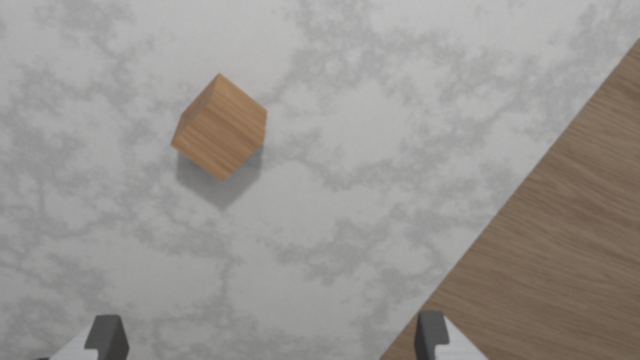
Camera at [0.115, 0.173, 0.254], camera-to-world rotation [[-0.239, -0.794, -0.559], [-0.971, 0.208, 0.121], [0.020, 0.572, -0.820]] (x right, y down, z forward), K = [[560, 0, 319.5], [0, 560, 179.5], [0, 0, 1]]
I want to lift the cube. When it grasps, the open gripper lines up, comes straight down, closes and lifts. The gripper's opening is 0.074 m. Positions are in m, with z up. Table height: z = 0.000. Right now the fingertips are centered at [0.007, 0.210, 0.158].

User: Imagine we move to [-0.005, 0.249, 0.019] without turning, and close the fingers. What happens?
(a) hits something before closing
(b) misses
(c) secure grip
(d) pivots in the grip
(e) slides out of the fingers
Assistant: c

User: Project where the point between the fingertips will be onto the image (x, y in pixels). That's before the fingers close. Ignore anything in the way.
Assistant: [215, 131]
